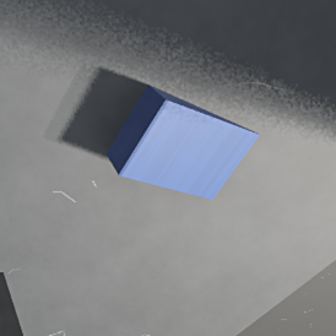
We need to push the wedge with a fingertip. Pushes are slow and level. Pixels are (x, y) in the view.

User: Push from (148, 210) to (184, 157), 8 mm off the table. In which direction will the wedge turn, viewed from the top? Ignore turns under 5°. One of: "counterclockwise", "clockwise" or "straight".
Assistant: counterclockwise
